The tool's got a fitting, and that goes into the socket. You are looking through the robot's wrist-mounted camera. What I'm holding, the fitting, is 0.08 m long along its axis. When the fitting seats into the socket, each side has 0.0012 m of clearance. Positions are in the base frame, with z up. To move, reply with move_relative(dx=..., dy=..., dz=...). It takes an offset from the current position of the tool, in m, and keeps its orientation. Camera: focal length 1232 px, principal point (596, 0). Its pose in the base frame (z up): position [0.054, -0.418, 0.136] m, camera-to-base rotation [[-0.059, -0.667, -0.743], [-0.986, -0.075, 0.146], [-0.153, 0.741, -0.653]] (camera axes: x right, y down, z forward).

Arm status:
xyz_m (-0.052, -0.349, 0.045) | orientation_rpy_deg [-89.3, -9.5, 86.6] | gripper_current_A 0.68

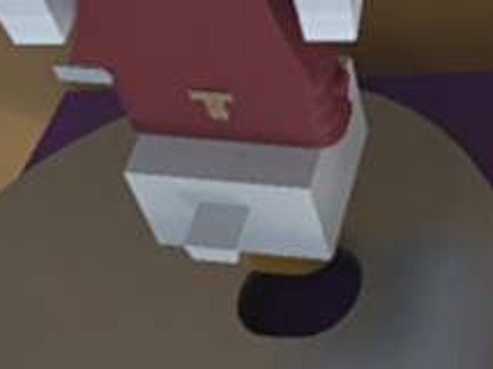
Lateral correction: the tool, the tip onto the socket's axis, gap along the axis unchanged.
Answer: move_relative(dx=0.001, dy=-0.003, dz=0.007)
